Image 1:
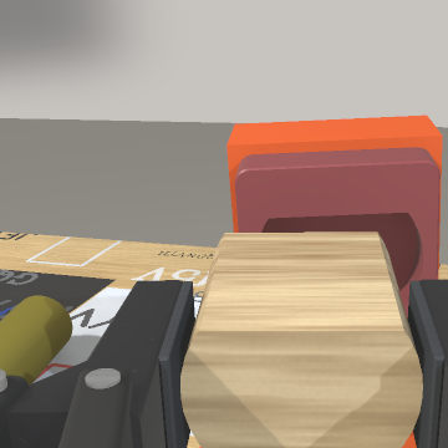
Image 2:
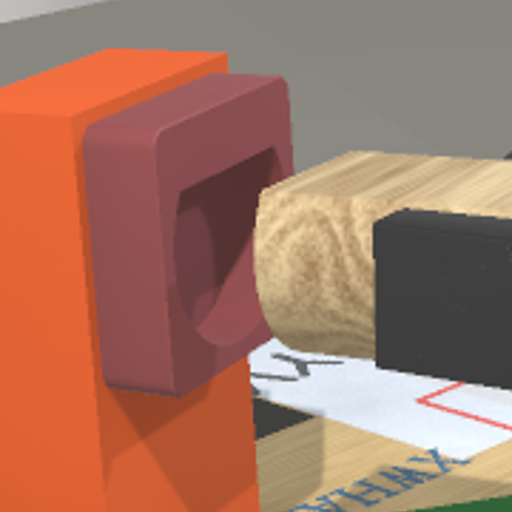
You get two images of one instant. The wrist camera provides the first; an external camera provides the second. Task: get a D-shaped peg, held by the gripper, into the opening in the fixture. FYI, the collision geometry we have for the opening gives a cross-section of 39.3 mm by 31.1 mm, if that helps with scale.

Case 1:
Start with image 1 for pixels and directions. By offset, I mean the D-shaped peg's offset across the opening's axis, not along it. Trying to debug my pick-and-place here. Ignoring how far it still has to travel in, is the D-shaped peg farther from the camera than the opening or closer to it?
Closer
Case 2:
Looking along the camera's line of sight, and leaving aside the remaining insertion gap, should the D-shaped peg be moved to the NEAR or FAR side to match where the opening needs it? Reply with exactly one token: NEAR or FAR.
FAR
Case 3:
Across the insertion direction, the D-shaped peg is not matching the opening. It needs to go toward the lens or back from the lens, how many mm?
Back from the lens, 4 mm.
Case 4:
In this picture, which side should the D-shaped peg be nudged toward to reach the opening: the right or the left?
It should be nudged toward the right.
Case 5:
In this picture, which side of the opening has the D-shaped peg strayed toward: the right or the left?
It has strayed toward the left.
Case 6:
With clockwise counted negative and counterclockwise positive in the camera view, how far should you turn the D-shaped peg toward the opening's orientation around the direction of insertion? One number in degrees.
+2.4°
